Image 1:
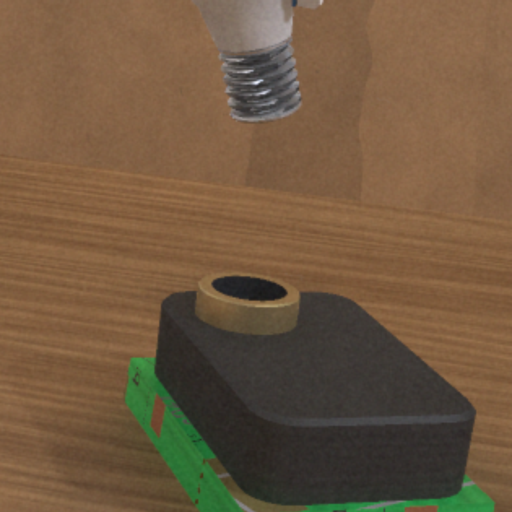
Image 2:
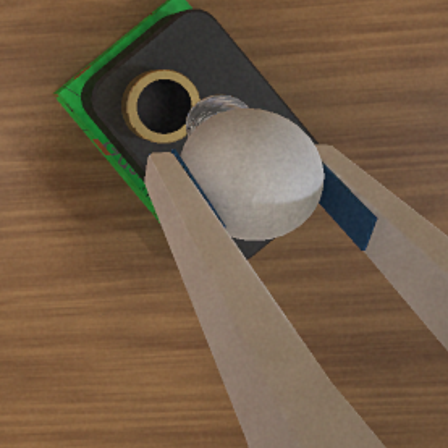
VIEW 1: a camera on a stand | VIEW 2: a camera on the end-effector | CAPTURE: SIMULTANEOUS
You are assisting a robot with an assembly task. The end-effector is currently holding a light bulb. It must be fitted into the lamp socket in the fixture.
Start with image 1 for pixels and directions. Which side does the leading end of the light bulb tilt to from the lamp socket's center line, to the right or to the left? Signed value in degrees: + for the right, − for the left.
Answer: 16

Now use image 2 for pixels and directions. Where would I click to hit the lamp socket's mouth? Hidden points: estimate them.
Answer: (164,106)

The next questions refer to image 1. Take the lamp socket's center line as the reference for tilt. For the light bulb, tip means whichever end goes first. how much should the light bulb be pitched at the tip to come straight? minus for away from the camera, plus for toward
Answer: +9°

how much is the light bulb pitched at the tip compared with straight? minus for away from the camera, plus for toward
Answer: -9°

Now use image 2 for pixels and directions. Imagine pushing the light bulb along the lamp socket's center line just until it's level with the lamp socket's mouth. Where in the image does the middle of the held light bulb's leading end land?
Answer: (162,115)

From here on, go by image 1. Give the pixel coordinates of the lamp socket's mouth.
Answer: (249,288)

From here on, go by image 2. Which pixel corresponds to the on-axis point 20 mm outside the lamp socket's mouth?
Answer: (187,109)

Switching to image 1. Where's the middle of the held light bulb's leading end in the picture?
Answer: (266,110)

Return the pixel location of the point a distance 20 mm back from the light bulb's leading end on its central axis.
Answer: (251,24)

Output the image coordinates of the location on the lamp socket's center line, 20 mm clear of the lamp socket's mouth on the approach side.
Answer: (259,206)

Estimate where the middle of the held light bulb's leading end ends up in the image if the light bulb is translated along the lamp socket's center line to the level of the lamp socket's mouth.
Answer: (243,290)

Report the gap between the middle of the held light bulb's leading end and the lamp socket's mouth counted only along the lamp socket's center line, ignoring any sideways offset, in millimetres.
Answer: 43 mm

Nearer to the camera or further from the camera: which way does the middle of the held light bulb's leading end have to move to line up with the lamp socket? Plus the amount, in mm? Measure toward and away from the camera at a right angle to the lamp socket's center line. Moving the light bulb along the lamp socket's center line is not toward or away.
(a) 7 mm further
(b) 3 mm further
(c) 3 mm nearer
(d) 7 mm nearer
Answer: b

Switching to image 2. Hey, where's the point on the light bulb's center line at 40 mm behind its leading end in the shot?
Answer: (253,183)

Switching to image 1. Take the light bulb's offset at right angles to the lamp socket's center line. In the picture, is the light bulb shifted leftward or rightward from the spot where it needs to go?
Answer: It's shifted leftward.

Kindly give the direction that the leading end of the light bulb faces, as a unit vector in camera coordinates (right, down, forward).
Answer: [0.17, 0.85, 0.50]

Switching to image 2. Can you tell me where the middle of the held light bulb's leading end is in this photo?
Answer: (218,124)

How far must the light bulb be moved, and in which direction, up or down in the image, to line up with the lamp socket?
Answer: 3 mm up

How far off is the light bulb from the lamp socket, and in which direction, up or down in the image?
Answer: 3 mm down

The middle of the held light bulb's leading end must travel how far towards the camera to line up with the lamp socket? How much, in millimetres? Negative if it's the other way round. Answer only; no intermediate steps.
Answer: 0

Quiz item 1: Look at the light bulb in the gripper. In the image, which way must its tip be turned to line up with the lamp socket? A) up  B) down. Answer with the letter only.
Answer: B

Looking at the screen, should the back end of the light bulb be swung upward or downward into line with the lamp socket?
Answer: upward
